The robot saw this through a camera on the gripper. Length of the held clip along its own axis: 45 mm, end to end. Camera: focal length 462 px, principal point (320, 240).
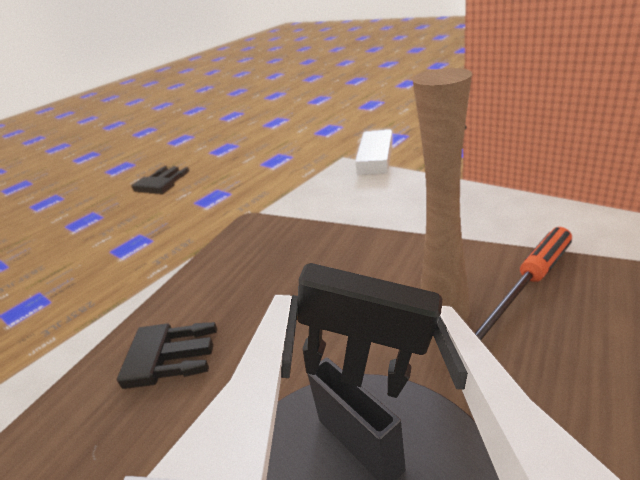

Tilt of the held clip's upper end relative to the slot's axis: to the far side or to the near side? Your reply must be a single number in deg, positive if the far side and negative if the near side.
-10
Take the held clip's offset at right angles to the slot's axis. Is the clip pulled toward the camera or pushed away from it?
pulled
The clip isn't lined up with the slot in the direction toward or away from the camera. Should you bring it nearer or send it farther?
Farther
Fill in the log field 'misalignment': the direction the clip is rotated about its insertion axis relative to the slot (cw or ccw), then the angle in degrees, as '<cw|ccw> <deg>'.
ccw 36
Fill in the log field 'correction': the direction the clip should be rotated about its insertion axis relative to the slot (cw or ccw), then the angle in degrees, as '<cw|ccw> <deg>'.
cw 36
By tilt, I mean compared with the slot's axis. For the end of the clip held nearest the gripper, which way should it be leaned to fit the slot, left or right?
left
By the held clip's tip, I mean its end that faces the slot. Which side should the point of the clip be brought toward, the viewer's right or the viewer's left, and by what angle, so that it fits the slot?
The viewer's right, 11°
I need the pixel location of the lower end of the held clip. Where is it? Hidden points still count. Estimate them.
(352, 377)
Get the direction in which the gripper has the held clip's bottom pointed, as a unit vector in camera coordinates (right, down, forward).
[-0.06, 0.74, 0.67]
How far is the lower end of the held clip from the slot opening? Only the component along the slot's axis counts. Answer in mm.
10.1 mm
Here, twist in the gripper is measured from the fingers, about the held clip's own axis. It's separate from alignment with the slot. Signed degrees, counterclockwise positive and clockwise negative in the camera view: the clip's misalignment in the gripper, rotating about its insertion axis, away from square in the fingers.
-13°
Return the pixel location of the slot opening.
(350, 393)
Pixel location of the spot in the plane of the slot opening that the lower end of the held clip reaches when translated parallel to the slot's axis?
(355, 397)
